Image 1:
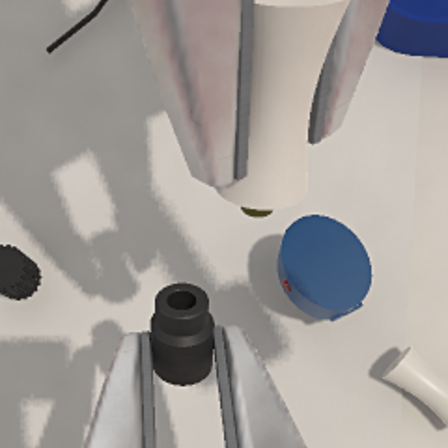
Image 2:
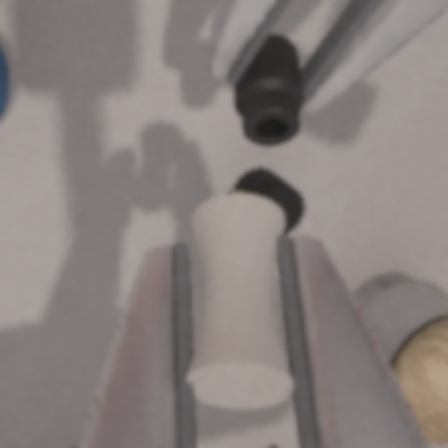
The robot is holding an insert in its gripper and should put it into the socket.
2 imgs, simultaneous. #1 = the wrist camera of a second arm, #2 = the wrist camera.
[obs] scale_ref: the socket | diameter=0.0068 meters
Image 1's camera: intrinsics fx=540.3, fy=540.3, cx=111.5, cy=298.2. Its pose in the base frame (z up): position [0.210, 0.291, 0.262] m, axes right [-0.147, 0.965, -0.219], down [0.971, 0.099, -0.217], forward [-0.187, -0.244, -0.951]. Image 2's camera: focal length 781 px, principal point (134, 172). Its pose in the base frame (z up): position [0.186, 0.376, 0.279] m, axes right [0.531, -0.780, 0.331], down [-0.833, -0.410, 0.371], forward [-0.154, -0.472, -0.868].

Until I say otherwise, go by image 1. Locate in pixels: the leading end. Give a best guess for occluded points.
(256, 209)
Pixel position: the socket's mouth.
(181, 299)
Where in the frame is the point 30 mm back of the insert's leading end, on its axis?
(283, 40)
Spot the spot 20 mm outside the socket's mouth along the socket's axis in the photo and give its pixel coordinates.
(181, 228)
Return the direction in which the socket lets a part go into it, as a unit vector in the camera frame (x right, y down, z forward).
[0.09, 0.74, 0.67]
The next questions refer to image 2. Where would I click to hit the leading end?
(238, 199)
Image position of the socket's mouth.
(271, 129)
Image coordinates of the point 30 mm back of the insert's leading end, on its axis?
(239, 347)
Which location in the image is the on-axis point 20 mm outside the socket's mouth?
(278, 203)
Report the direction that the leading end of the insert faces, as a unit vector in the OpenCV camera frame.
[0.08, -0.77, 0.63]
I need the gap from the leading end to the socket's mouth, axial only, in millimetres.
27.9 mm
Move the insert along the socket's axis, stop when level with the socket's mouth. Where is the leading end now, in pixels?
(232, 90)
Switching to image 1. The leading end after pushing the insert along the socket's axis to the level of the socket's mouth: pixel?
(245, 315)
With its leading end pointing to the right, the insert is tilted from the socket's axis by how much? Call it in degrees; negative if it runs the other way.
-3
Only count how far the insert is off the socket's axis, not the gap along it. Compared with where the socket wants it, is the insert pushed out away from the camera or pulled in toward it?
Pulled in
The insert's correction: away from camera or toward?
Away from the camera.
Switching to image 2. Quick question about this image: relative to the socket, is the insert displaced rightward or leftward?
It's displaced leftward.
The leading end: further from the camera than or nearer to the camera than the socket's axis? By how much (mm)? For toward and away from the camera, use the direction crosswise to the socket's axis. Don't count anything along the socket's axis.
nearer, 13.2 mm
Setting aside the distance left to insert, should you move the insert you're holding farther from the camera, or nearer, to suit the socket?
Farther
